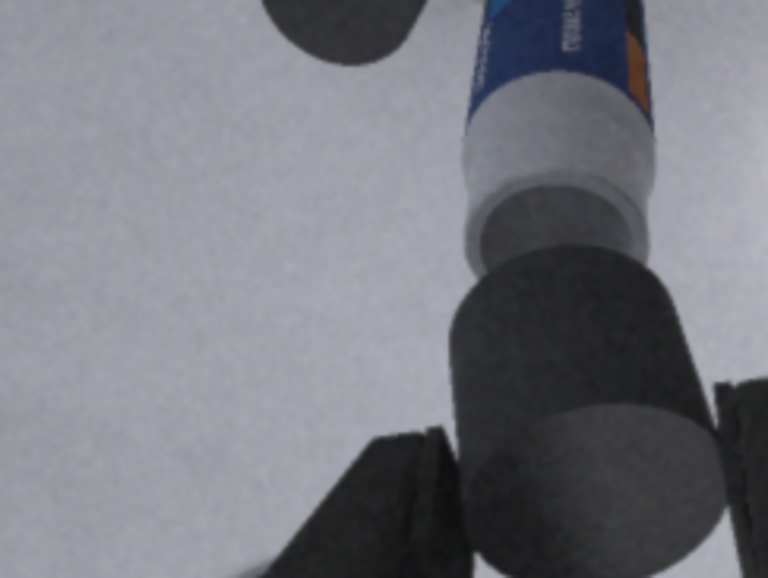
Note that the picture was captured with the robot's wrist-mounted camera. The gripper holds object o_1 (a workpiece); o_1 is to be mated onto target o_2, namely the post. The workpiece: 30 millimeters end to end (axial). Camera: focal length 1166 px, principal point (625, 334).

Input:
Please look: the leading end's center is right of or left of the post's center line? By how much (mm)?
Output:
1 mm right

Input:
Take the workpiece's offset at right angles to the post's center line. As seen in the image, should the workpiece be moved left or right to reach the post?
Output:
Left

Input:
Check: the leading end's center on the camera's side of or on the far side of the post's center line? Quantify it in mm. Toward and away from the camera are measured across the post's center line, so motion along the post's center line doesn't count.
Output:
3 mm to the far side

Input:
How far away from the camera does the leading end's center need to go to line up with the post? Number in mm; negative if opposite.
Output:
-3

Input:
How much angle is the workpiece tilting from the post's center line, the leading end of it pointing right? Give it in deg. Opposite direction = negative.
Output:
-8

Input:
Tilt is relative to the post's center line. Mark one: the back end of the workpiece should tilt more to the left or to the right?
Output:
left

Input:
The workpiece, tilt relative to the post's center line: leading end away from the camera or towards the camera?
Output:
Away

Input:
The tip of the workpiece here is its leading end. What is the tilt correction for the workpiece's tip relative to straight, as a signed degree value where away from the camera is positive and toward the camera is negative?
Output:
-2°

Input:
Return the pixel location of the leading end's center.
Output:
(564, 338)

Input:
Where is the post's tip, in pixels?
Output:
(556, 248)

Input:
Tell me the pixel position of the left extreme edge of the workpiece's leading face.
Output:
(448, 346)

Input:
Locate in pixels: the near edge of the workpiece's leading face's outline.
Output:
(566, 243)

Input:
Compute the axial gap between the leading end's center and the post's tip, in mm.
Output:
16

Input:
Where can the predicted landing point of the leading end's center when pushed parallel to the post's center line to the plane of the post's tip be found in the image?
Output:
(566, 266)
